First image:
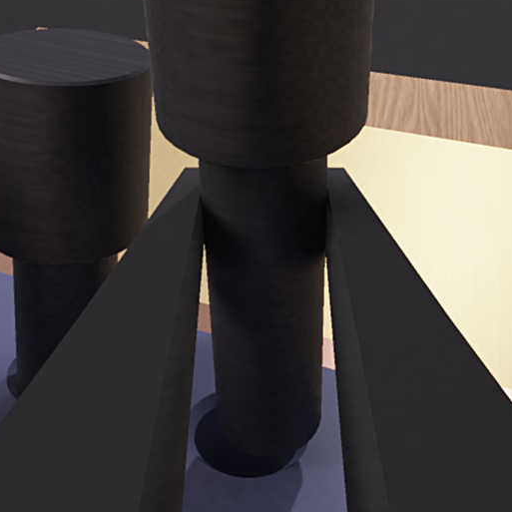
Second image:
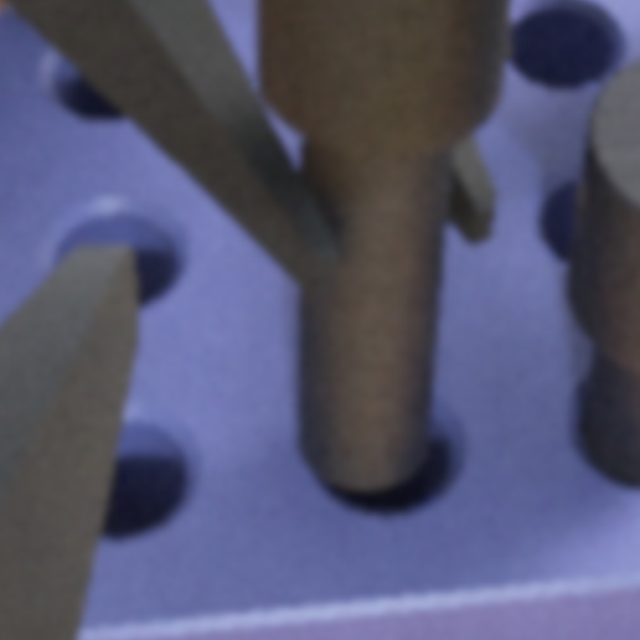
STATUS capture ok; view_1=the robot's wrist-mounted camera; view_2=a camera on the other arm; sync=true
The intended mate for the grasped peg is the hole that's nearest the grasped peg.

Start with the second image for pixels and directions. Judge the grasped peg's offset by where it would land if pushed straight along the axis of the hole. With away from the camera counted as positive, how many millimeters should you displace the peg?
2 mm
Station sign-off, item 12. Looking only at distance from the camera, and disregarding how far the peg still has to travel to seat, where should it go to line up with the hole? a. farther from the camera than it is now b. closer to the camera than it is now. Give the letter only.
a
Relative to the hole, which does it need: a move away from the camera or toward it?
away
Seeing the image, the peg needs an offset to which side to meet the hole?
The right
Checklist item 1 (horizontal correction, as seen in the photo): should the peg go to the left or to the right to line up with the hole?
Right
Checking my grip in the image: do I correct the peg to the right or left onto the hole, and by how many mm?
Right, 3 mm
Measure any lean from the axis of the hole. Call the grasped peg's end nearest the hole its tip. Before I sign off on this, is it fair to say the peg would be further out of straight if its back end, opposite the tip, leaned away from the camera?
Yes
